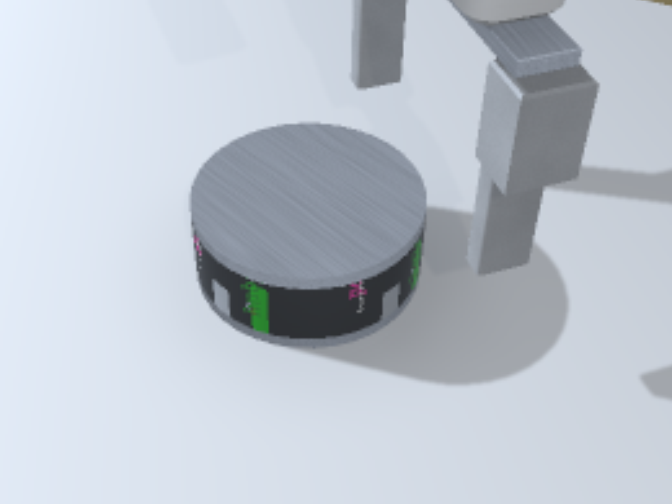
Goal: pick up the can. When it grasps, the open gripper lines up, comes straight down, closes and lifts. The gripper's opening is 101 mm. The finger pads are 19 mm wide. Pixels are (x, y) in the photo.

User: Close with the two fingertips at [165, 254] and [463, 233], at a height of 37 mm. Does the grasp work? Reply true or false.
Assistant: false
